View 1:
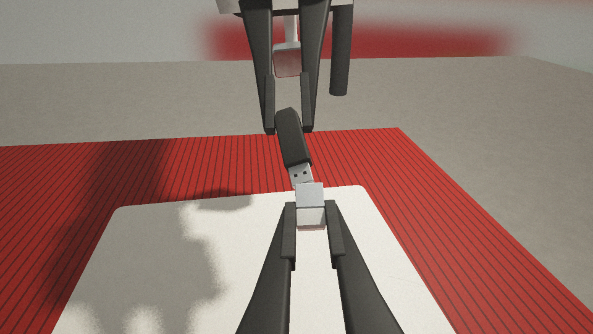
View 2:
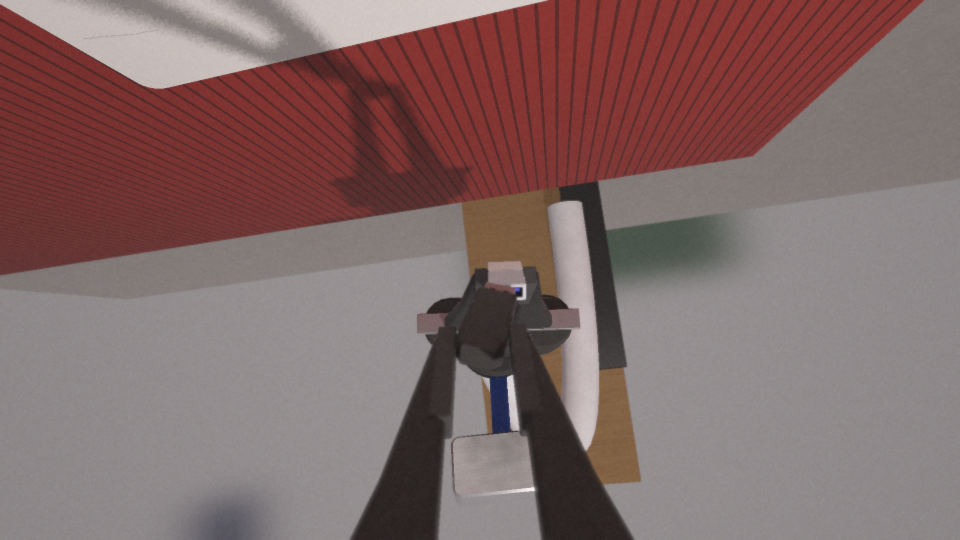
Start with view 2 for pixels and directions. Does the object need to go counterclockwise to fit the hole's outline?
Yes

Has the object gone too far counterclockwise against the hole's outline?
No

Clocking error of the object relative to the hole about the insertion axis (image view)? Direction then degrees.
CW 10 deg

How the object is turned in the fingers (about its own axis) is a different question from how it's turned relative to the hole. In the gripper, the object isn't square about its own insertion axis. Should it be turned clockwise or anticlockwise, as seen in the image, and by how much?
anticlockwise, 11°

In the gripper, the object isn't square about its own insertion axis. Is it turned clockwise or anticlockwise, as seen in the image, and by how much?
clockwise, 11°

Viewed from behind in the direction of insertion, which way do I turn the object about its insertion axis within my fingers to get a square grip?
Anticlockwise

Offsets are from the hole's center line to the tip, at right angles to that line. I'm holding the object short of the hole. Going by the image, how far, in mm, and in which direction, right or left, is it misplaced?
2.8 mm, left

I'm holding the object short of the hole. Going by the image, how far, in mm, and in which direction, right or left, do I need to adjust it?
2.8 mm, right

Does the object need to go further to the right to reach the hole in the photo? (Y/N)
Y

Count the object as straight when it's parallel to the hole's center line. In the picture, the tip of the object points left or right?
right

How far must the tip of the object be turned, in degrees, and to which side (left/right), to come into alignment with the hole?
10 degrees, left

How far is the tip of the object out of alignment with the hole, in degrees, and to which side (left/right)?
10 degrees, right

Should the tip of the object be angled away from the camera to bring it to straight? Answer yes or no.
no

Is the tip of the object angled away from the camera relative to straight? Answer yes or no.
yes

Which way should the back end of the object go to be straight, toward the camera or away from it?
Away from the camera, by 6°.

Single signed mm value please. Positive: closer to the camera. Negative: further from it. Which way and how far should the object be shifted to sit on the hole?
-2.4

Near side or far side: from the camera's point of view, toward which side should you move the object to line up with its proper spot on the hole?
Far side

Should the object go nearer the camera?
No
